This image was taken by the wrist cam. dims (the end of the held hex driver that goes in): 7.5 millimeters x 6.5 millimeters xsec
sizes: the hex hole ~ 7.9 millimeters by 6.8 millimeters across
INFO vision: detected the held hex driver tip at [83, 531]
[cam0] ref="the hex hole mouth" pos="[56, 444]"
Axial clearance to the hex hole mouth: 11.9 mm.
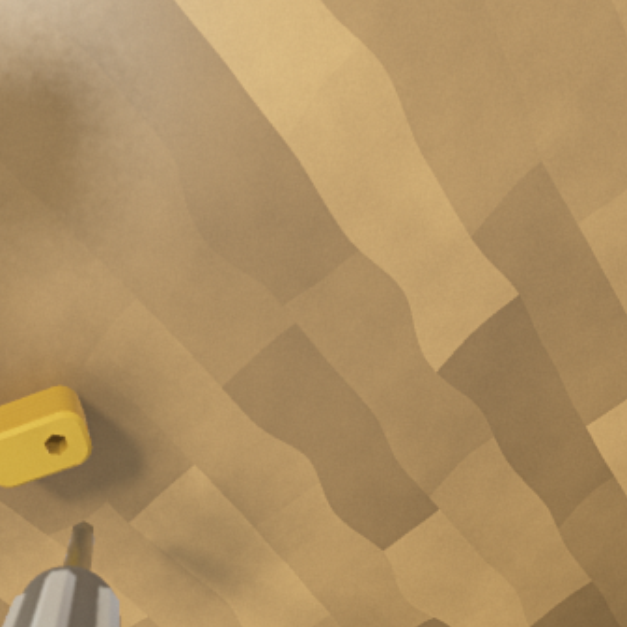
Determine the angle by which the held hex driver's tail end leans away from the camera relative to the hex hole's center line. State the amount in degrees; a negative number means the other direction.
-20

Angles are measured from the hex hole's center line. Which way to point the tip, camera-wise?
Toward the camera.

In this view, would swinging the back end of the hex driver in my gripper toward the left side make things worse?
Yes

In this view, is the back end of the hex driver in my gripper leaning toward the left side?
Yes

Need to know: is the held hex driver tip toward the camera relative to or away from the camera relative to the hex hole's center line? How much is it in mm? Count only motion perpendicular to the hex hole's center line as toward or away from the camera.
26.3 mm away

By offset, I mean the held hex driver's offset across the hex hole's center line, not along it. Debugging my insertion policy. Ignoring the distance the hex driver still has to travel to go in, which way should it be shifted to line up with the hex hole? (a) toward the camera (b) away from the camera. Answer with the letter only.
a

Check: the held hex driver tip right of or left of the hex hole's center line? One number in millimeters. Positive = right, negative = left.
4.1

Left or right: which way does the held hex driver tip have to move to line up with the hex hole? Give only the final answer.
Left

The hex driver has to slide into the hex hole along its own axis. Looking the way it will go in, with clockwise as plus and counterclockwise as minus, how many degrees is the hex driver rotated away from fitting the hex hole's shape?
+21°

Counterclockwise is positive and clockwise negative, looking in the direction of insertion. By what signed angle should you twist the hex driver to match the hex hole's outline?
+21°

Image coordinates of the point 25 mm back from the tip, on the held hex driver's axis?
[79, 552]

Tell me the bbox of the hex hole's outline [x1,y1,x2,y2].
[44, 434, 68, 455]

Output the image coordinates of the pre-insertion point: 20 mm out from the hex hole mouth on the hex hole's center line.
[60, 474]

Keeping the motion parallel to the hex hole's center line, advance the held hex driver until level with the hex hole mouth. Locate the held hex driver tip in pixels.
[80, 512]
